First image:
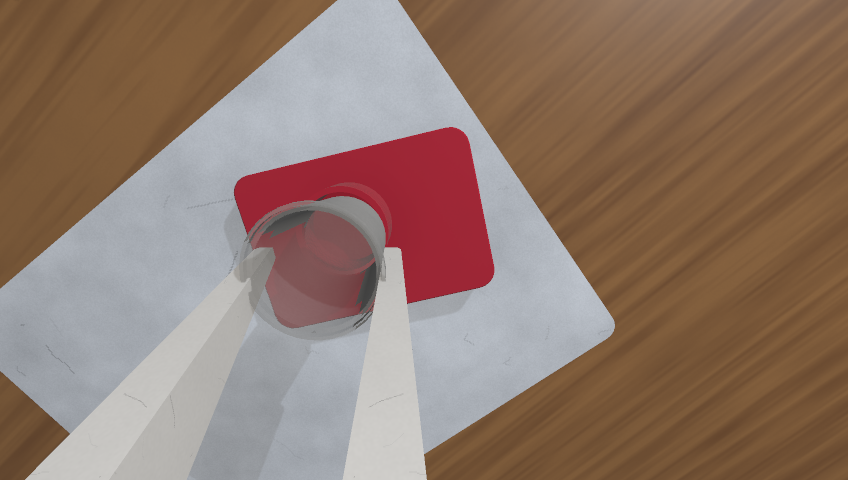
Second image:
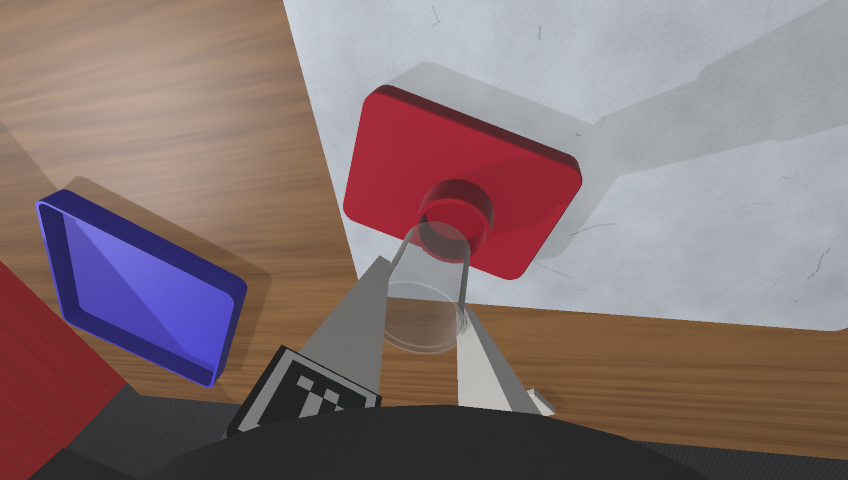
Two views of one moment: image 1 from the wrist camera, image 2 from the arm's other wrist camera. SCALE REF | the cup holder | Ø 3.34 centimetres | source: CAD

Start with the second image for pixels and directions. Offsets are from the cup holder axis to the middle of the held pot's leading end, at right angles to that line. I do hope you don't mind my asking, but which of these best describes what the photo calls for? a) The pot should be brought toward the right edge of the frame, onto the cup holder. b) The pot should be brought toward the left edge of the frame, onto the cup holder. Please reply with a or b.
a
